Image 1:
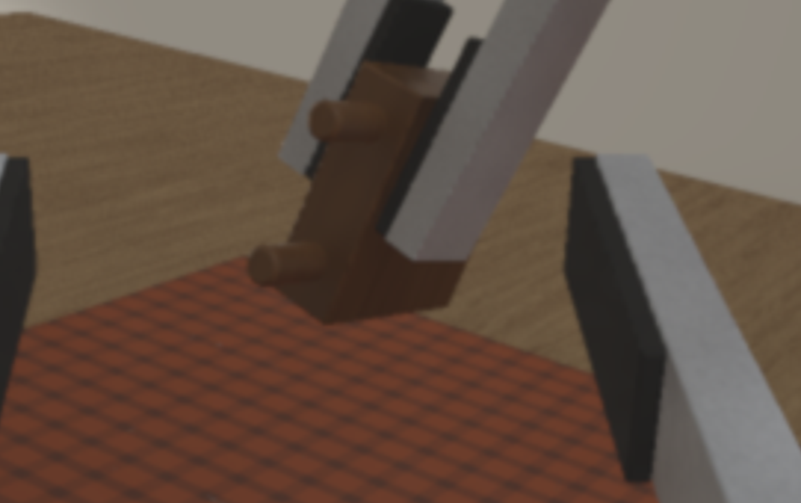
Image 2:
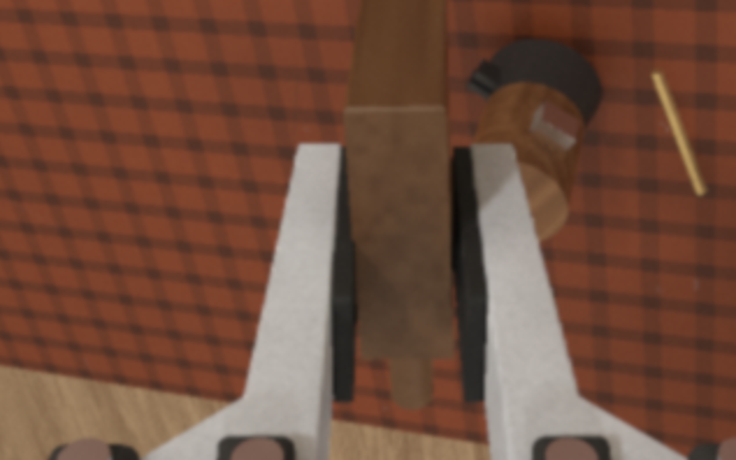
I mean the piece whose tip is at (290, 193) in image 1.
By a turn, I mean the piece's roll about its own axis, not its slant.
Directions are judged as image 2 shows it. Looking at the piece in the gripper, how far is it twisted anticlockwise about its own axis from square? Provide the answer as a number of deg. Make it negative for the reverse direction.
-2
